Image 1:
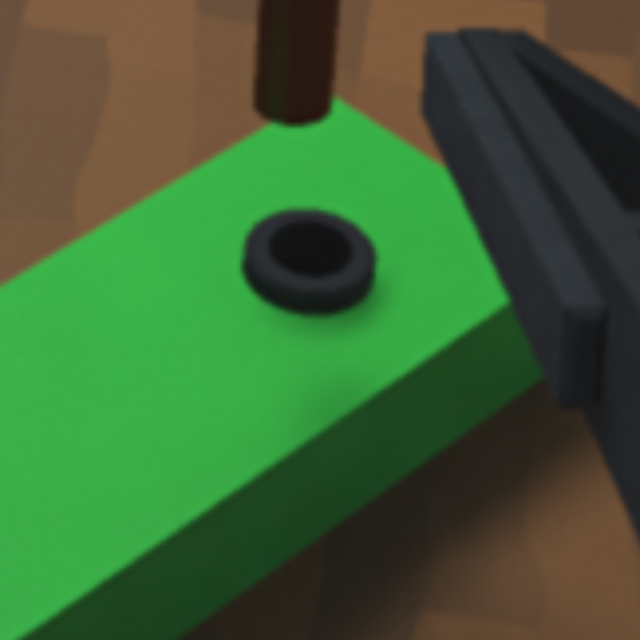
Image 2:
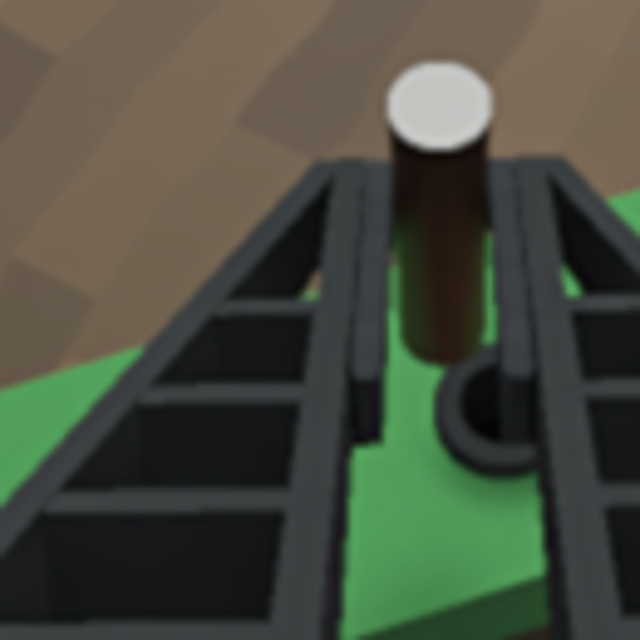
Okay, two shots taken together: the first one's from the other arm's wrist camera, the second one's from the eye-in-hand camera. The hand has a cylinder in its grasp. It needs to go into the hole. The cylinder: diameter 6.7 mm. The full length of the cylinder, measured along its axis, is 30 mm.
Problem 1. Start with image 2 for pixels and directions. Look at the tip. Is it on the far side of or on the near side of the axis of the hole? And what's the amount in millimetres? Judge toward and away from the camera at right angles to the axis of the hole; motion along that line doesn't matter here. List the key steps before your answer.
Image 2: tip at [442, 329], hole at [503, 402]
Image 1: tip at [292, 103], hole at [310, 248]
Let g be the gap along the axis, d the offset away from image 2's camera, and s the offset to the right in image 2
s ≈ -5.0 mm
In image 2 it looks 5.2 mm out along the axis: 0.39 g + 0.92 d + 0.03 s = 5.2
In image 1 it looks 11.7 mm out along the axis: 0.75 g + 0.57 d + 0.34 s = 11.7
Solving: g = 19.8 mm, d = -2.6 mm
=> 2.6 mm to the near side
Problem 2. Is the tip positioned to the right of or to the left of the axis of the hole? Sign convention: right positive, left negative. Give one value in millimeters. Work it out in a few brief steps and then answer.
Tip at [442, 329], hole at [503, 402]
Gap along the axis ≈ 19.7 mm
Pushed straight in, it lands at [442, 428]
Its miss has a component of 60.2 px left
Scale that way ≈ 12.0 px/mm
Offset = 60.2 / 12.0 = 5.0 mm
=> -5.0
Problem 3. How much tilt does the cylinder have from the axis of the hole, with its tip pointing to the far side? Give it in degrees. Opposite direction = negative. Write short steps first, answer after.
If it were straight, the cylinder would be seen about 25° from end-on
It's seen about 29° from end-on
Its top leans 29 - 25 = 4° to the far side, so its tip points to the near side
=> -4
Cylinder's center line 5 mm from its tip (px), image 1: [295, 53]
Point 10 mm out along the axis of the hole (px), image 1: [322, 161]
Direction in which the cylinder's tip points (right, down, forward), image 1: [0.02, 0.82, 0.58]
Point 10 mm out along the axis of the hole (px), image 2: [506, 353]
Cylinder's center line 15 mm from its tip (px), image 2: [440, 224]
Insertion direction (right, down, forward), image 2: [0.00, 0.47, 0.88]
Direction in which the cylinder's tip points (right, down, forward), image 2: [0.01, 0.53, 0.85]
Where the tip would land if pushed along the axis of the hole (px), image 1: [271, 279]
